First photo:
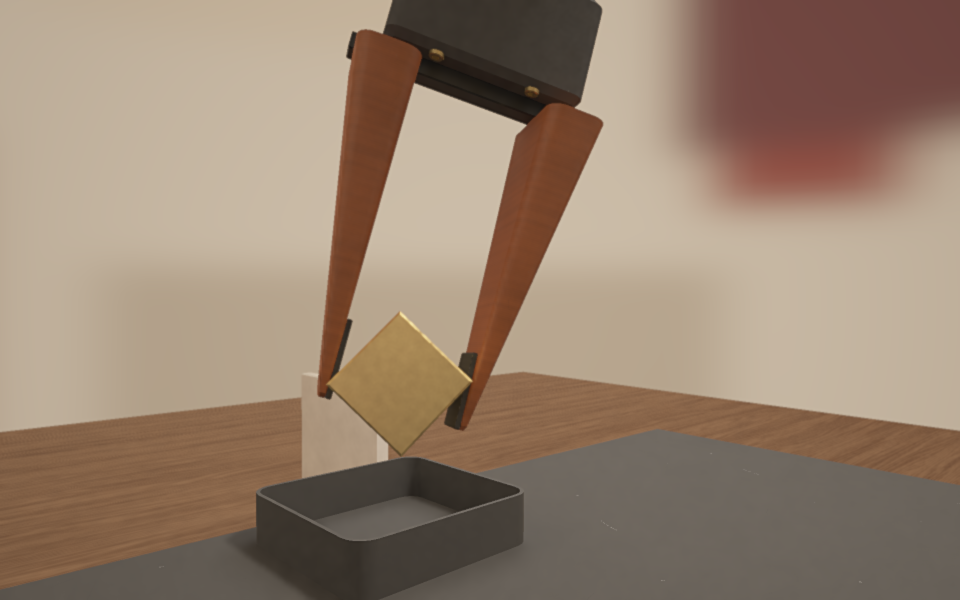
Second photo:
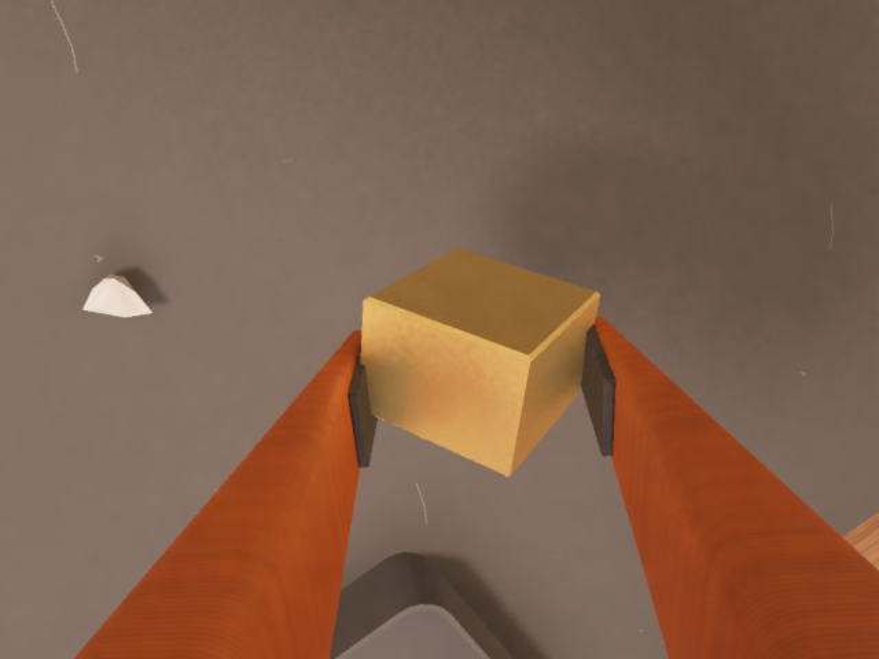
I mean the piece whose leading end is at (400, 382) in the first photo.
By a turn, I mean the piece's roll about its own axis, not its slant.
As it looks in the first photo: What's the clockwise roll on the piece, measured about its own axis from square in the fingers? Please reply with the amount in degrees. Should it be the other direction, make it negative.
30.1
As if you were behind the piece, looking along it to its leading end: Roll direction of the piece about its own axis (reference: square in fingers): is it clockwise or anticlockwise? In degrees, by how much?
30.1 deg anticlockwise
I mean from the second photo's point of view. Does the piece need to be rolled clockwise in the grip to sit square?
No
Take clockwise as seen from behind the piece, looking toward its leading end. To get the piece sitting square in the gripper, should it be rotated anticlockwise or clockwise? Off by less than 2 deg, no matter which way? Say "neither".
Clockwise
